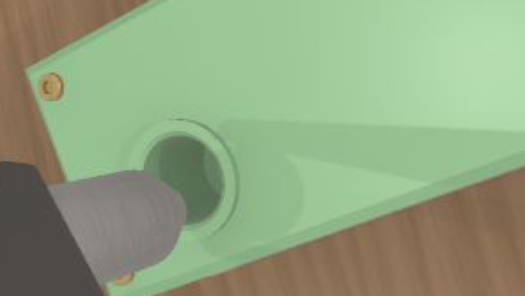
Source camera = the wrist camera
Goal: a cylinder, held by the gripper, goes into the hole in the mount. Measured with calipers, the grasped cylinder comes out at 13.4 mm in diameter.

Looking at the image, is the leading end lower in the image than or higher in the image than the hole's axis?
lower

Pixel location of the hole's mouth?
(179, 181)

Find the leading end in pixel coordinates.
(165, 210)

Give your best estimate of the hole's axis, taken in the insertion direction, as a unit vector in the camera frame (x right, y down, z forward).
[0.57, -0.03, 0.82]

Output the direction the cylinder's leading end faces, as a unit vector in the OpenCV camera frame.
[0.58, -0.01, 0.82]

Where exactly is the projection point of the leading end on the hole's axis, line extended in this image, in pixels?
(145, 190)

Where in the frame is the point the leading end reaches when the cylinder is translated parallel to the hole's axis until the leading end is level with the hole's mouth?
(198, 199)
